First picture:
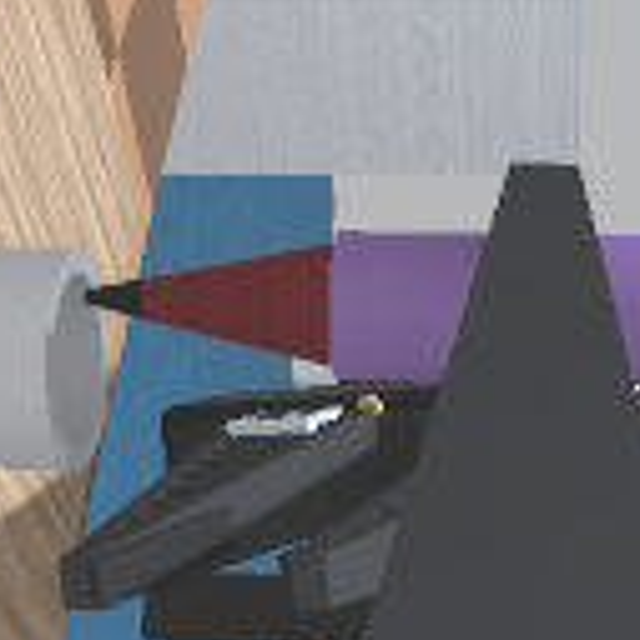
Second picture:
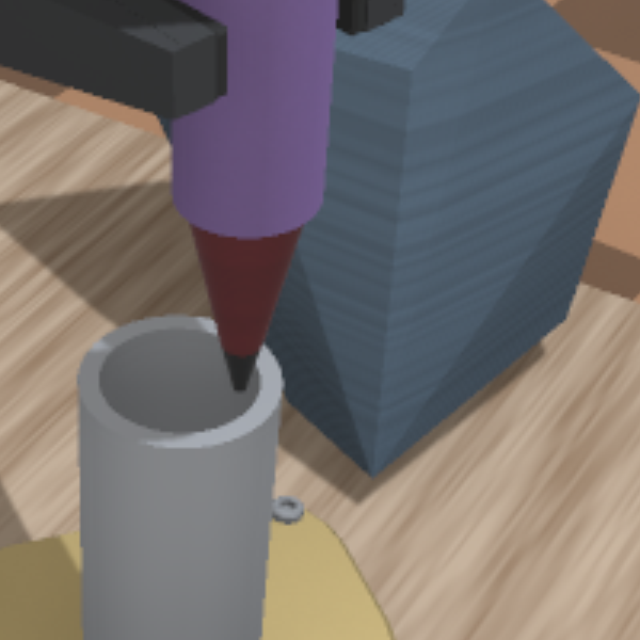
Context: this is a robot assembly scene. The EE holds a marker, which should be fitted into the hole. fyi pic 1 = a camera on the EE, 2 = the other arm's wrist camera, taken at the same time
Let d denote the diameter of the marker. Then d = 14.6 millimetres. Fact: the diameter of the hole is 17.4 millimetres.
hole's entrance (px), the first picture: x=78, y=360
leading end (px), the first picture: x=85, y=296
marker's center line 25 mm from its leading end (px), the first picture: x=334, y=304
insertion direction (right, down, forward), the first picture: [-1.00, 0.00, -0.05]
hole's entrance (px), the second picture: x=179, y=379
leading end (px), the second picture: x=239, y=387
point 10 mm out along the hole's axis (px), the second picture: x=181, y=306
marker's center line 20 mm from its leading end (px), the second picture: x=245, y=237
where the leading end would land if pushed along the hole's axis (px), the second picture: x=239, y=389
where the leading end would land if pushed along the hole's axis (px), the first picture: x=84, y=296

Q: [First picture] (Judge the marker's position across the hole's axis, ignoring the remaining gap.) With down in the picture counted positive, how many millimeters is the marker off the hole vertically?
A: -6.3 mm

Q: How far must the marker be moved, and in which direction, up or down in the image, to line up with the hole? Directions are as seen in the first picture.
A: 6.3 mm down

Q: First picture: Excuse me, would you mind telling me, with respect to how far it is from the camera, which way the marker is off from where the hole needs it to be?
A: Too far from the camera

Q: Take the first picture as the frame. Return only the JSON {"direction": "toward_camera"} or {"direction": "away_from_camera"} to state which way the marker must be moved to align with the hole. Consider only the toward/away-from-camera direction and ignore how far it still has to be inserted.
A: {"direction": "toward_camera"}

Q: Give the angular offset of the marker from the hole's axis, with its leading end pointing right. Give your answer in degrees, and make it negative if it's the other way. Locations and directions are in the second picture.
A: 1.0
